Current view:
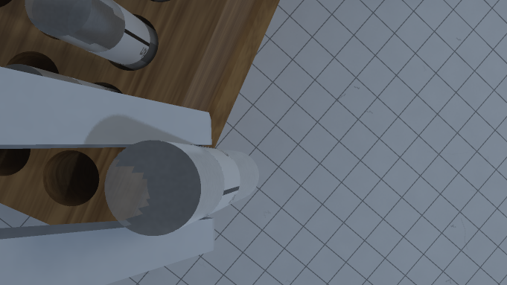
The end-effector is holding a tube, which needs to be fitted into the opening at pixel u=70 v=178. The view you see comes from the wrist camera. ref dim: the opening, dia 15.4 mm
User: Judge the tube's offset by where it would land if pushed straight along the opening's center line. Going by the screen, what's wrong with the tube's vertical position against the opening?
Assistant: It's high
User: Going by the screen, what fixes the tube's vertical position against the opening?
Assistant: Bring it lower
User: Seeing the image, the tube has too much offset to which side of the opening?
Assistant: The right
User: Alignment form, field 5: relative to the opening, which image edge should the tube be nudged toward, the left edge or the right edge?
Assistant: Left edge
